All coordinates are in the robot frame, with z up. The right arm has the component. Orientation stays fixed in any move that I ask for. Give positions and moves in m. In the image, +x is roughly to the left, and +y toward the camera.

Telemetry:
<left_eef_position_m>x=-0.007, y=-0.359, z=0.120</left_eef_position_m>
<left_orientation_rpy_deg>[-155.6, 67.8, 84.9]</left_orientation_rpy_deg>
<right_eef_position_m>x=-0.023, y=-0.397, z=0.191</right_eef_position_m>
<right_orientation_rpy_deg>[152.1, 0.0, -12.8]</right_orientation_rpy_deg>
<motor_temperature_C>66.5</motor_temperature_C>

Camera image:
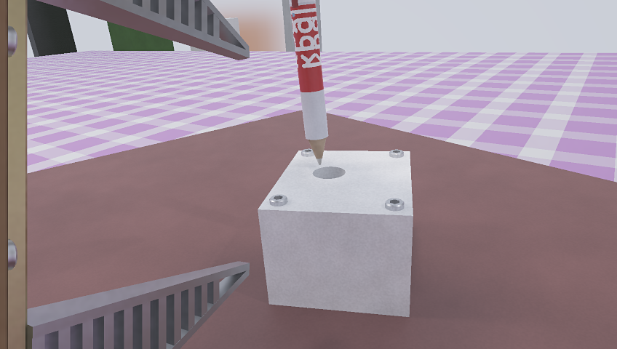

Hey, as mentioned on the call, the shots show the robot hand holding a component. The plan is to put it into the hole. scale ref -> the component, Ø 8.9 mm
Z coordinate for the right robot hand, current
0.191

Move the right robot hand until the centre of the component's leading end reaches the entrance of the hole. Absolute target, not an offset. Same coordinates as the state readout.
x=-0.027, y=-0.392, z=0.190

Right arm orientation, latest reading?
[152.1, 0.0, -12.8]
